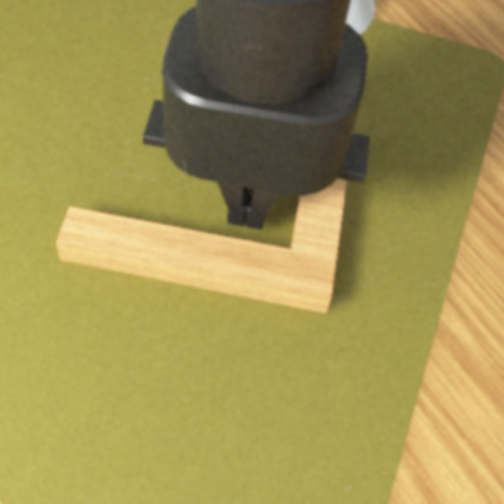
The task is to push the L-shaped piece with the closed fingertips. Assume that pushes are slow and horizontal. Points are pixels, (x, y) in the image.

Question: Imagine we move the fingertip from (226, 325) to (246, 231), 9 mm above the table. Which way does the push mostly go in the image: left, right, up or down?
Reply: up

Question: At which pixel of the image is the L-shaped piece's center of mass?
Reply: (244, 233)

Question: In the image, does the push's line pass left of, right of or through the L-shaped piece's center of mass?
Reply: Through it

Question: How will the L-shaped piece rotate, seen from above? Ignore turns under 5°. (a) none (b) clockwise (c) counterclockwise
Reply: a
